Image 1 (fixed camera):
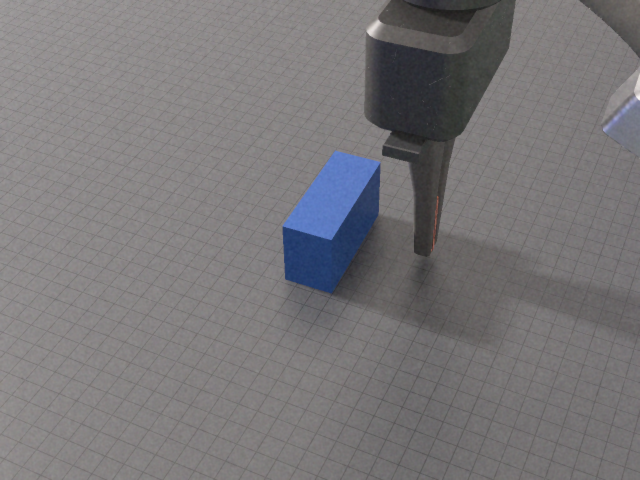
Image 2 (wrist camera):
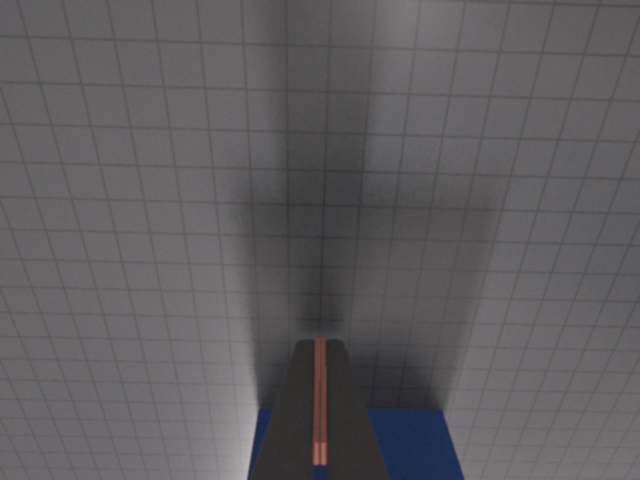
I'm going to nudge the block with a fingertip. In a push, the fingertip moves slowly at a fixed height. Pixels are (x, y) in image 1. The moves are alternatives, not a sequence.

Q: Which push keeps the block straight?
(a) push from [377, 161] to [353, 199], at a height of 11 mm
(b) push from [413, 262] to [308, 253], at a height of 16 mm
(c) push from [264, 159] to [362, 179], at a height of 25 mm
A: (a)

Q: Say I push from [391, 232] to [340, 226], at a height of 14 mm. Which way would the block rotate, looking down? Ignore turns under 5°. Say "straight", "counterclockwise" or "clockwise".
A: straight

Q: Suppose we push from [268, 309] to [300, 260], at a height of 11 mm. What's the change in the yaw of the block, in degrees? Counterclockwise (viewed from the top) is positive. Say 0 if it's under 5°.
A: 0

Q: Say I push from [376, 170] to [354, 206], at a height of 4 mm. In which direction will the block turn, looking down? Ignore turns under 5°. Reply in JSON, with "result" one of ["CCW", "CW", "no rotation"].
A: {"result": "no rotation"}

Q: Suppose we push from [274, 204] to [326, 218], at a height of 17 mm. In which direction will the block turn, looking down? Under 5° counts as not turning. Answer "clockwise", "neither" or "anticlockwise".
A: neither

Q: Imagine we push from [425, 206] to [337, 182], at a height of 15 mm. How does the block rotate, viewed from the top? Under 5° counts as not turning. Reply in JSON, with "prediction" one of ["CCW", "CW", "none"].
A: {"prediction": "CCW"}

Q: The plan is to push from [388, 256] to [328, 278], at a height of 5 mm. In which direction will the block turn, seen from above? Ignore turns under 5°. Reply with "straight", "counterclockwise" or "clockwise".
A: clockwise

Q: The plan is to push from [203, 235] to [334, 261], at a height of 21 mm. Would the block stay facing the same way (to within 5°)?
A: No

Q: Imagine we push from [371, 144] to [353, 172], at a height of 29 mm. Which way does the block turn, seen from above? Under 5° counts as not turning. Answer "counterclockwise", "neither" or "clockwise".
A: neither

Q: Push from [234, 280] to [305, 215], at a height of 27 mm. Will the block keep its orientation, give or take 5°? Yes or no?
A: No
